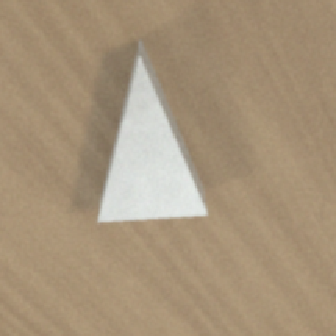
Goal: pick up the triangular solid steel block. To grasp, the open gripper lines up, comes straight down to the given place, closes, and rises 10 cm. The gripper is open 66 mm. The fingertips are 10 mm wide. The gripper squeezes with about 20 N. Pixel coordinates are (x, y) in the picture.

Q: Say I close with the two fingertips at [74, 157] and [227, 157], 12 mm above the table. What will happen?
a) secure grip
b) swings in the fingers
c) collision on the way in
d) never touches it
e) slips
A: a
